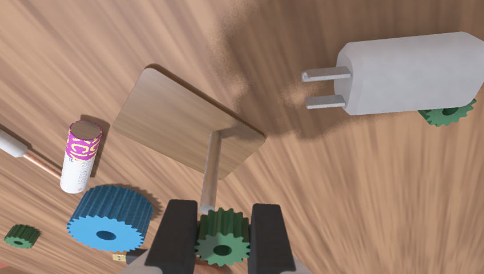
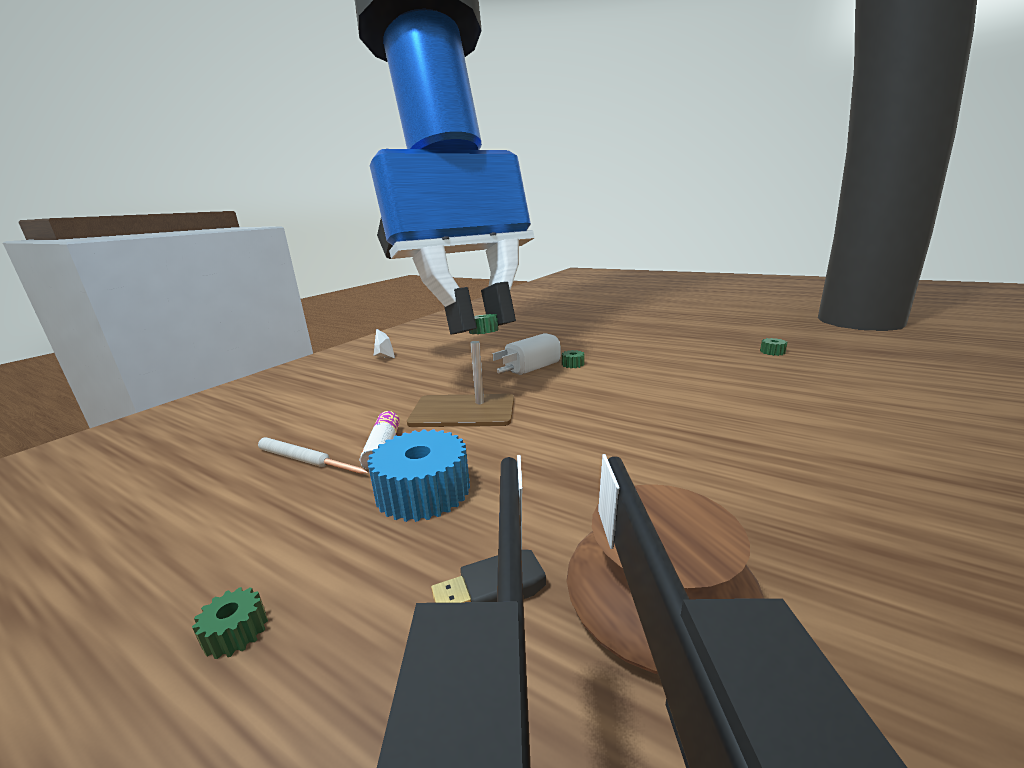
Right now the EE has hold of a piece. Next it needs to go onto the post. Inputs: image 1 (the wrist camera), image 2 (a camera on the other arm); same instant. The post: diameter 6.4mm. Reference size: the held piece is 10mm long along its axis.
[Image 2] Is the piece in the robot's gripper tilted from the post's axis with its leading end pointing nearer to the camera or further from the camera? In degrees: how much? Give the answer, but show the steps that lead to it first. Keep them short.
If it were straight, the piece would be seen about 75° from end-on
It's seen about 81° from end-on
Its tail end leans 81 - 75 = 6° further from the camera, so its leading end points nearer to the camera
Answer: nearer, 6 degrees

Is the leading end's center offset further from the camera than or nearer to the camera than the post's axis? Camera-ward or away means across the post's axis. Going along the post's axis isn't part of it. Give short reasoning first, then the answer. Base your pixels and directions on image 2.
Image 2: leading end at (483, 331), post at (475, 342)
Image 1: leading end at (223, 225), post at (207, 209)
Let g be the gap along the axis, d the offset away from image 2's camera, and s the offset to the right in image 2
s ≈ 6.6 mm
In image 2 it looks 6.7 mm out along the axis: 0.96 g + 0.29 d = 6.7
In image 1 it looks 5.1 mm out along the axis: 0.84 g - 0.51 d + 0.19 s = 5.1
Solving: g = 6.2 mm, d = 2.6 mm
Answer: further

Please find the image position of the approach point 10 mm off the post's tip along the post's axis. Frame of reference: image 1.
(204, 233)

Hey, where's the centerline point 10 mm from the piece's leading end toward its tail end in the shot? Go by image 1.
(222, 249)

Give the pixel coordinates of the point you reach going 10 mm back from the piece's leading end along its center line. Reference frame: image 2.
(482, 317)

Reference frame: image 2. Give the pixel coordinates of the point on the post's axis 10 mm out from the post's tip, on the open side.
(473, 327)

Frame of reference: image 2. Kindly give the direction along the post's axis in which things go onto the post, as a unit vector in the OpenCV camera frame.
[0.04, 0.92, 0.39]

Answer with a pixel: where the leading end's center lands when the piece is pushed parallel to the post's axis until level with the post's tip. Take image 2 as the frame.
(484, 340)

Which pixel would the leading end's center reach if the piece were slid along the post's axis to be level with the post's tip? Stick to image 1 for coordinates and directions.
(224, 211)
